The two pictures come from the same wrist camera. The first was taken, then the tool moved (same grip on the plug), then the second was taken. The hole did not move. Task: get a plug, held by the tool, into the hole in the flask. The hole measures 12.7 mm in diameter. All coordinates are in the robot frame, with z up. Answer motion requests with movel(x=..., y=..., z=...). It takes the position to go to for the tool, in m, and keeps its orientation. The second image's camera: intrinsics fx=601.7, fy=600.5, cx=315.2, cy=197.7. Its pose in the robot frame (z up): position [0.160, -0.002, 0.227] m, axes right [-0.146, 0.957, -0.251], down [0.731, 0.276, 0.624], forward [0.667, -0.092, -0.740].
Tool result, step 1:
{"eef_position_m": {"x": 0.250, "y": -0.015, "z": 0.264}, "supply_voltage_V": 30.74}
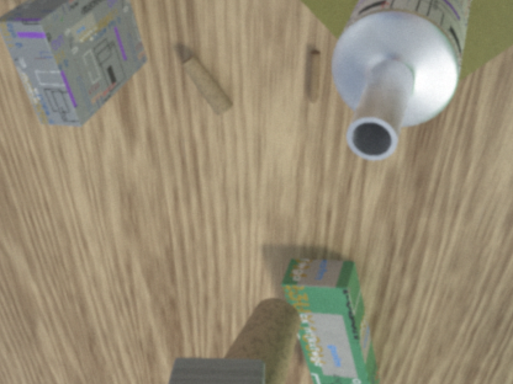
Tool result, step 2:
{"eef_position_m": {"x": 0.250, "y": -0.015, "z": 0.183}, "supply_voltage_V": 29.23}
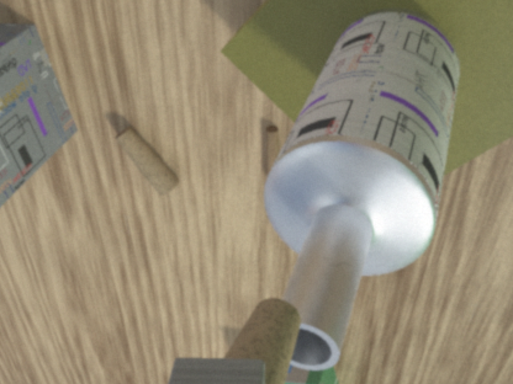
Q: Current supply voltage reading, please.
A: 29.23 V
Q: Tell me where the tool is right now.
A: {"x": 0.250, "y": -0.015, "z": 0.183}
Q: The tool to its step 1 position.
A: movel(x=0.250, y=-0.015, z=0.264)
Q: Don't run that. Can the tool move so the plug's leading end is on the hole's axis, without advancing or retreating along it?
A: movel(x=0.265, y=-0.009, z=0.183)
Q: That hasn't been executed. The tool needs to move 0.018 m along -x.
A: movel(x=0.232, y=-0.015, z=0.183)
